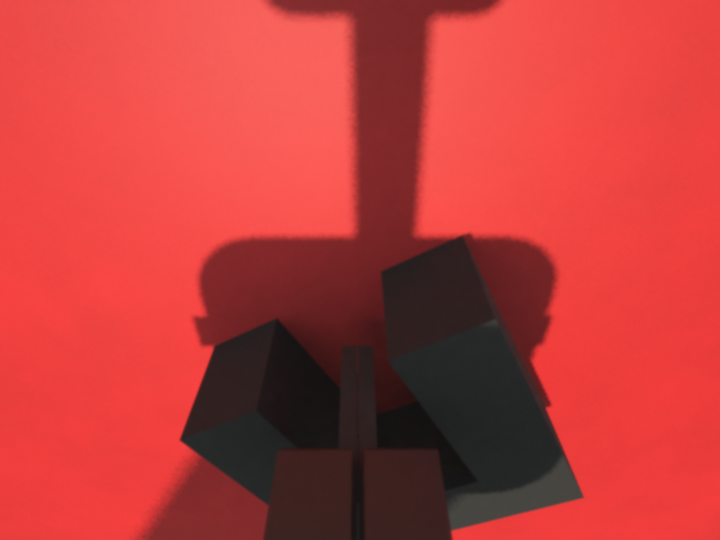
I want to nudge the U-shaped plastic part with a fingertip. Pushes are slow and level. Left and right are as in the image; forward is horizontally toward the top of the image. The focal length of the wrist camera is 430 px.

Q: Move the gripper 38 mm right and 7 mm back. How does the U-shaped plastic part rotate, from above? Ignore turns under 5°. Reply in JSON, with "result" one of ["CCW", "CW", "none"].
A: {"result": "CW"}

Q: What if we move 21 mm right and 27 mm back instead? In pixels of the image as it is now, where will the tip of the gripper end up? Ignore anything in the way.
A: (427, 433)
